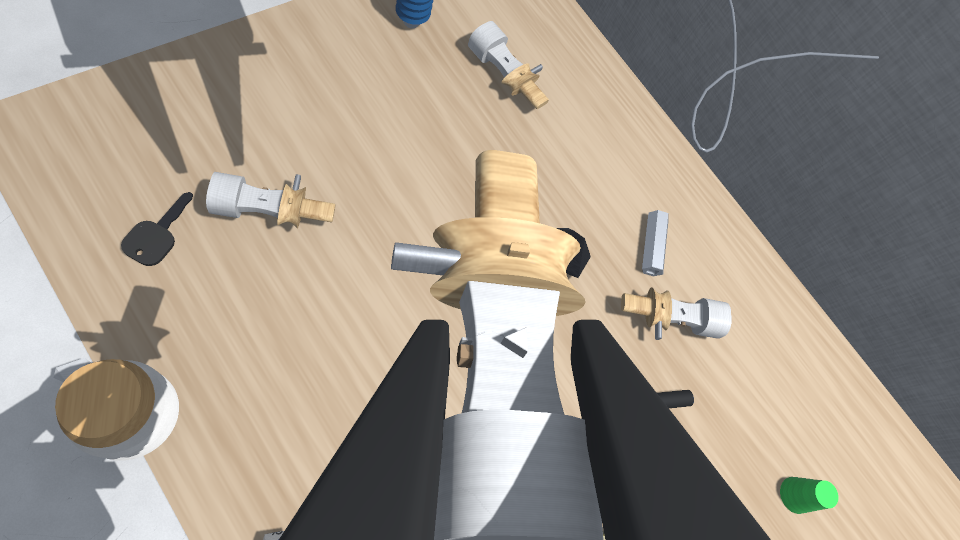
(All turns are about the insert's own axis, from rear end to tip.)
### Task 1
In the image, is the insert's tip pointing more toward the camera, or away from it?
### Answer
away
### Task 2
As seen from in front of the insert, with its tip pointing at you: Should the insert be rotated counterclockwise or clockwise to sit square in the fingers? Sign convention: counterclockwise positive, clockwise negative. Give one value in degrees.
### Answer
-13
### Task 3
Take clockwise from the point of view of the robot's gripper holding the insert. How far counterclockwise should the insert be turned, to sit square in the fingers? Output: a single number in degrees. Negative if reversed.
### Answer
13
